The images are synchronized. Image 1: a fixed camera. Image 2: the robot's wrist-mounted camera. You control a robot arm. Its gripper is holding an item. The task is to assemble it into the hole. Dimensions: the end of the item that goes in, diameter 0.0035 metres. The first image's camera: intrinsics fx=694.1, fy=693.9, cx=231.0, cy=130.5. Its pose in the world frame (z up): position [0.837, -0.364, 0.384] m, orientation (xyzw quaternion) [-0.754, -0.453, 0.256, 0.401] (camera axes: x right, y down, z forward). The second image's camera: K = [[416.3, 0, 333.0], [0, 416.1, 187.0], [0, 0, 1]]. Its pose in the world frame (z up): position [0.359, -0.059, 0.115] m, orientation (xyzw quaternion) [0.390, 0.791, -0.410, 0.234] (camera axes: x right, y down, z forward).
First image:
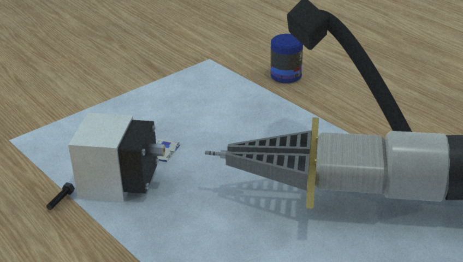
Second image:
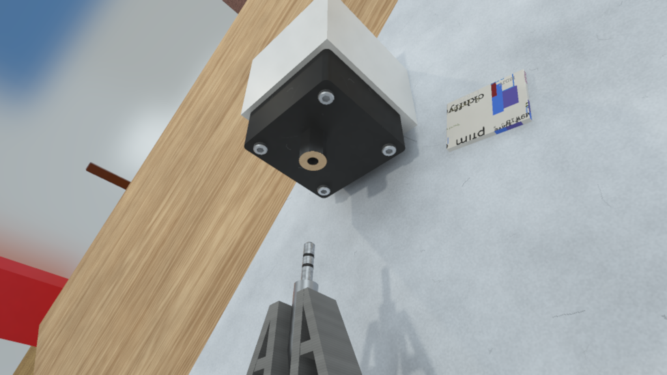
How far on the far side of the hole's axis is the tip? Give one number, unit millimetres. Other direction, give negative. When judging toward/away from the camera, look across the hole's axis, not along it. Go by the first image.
0.2

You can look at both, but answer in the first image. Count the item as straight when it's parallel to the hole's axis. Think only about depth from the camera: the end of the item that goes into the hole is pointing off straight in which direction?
Away from the camera

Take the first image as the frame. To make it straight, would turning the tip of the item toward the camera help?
Yes
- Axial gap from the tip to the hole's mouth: 36.5 mm

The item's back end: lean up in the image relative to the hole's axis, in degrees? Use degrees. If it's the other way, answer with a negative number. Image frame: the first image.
-1.5
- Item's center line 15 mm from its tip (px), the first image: (222,154)
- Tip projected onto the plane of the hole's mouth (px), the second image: (313,160)
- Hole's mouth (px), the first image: (163,150)
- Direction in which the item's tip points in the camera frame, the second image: [0.04, -0.78, 0.62]
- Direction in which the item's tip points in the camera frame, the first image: [-0.98, -0.09, 0.18]
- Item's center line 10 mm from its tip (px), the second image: (307,272)
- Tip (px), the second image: (309,243)
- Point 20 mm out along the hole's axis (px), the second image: (311,203)
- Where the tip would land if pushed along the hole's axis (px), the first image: (164,149)
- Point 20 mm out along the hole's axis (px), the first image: (186,151)
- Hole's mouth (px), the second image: (312,161)
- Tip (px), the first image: (205,152)
